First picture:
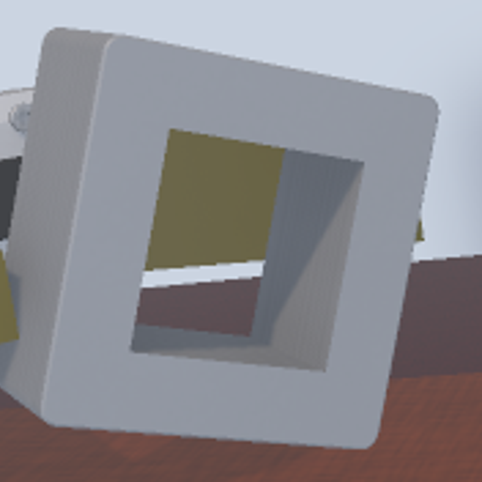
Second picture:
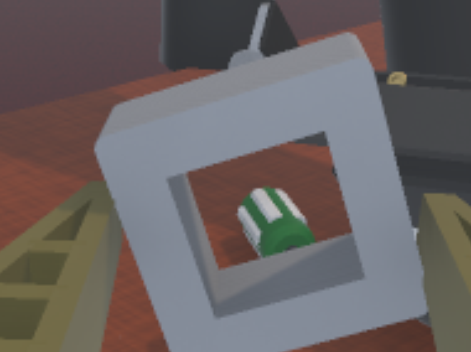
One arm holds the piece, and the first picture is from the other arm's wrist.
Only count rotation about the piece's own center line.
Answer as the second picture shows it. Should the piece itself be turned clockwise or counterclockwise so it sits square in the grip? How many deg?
19° clockwise

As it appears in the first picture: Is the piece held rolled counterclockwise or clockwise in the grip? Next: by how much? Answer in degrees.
19° clockwise

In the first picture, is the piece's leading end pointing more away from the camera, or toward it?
Toward

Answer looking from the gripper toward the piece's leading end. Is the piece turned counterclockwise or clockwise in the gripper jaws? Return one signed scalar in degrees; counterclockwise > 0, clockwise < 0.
19
